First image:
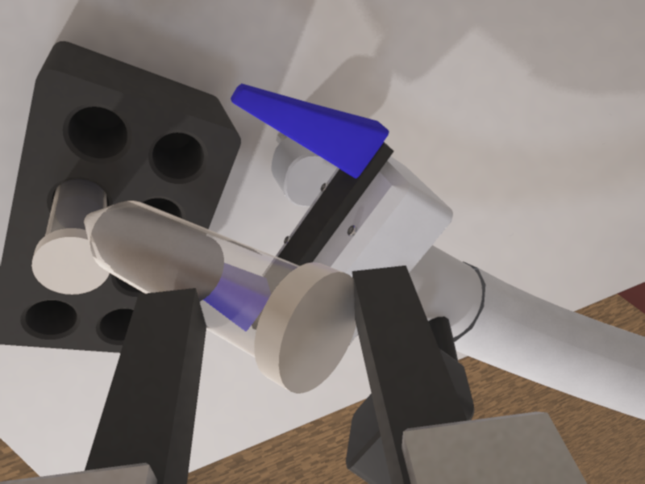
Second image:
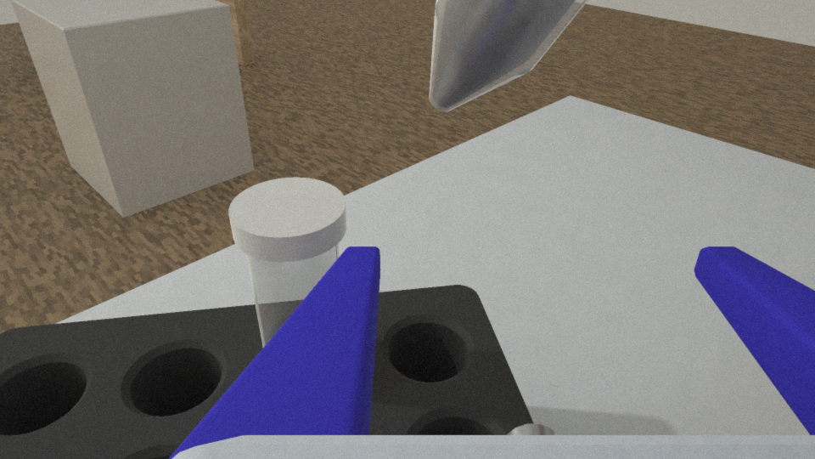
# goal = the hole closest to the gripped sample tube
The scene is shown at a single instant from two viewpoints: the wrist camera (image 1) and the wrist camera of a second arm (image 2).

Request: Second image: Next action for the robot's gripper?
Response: Swing the gripped sample tube's rear end 24 degrees left and 22 degrees to the far side, pivoting on its tip. Shift the gripped sample tube 1 mm right and 1 mm to the far side. Then push it straight in.
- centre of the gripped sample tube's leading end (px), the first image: (93, 220)
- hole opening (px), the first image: (98, 134)
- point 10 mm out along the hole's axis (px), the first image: (97, 142)
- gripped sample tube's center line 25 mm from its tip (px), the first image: (134, 240)
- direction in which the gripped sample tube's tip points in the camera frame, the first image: [-0.79, -0.28, 0.55]
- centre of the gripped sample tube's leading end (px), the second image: (440, 101)
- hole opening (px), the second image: (428, 346)
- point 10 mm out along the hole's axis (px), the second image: (429, 323)
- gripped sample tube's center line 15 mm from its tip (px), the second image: (472, 53)
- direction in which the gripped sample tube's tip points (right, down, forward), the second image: [-0.40, 0.49, 0.78]
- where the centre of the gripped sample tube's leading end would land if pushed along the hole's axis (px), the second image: (425, 348)
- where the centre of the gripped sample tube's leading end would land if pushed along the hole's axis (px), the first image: (99, 137)
